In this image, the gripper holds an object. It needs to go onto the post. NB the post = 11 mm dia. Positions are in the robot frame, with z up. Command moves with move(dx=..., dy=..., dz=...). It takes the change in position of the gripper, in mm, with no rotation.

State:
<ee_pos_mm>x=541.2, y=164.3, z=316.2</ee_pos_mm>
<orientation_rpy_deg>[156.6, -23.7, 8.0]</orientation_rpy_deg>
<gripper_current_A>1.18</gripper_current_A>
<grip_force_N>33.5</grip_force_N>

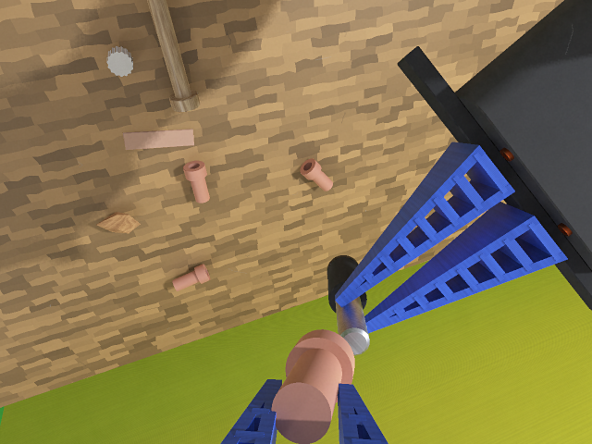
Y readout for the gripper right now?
164.3
